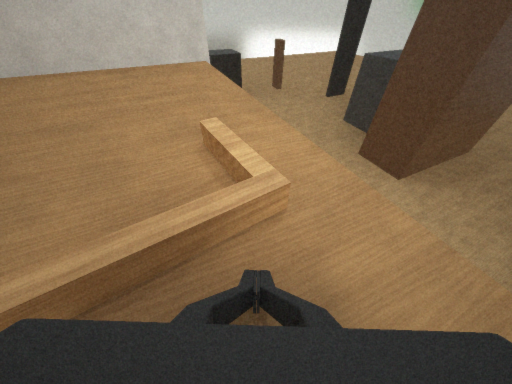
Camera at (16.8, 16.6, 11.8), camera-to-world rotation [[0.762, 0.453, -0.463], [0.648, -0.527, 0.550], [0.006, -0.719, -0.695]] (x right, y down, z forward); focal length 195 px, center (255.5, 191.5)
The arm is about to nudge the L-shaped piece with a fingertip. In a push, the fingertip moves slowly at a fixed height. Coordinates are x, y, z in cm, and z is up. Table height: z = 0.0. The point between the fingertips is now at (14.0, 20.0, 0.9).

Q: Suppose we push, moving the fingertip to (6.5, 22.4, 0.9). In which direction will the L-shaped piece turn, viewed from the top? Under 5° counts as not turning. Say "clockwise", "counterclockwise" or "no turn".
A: no turn
